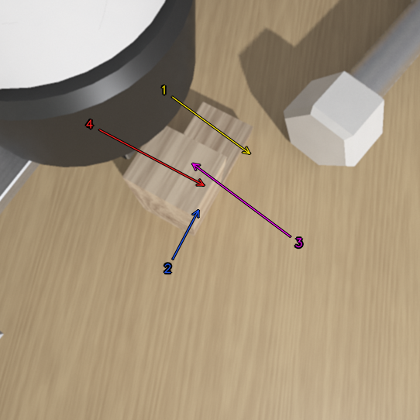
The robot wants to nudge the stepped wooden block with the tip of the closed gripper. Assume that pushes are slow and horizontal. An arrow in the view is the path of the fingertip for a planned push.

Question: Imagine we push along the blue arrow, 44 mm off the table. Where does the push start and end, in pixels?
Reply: From [172, 259] to [198, 210]

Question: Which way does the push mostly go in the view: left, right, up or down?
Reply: up

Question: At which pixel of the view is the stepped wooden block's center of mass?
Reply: [187, 176]

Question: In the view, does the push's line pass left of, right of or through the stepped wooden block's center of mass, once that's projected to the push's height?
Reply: Right of it

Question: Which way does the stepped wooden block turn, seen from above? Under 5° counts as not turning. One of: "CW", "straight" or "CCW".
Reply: CCW
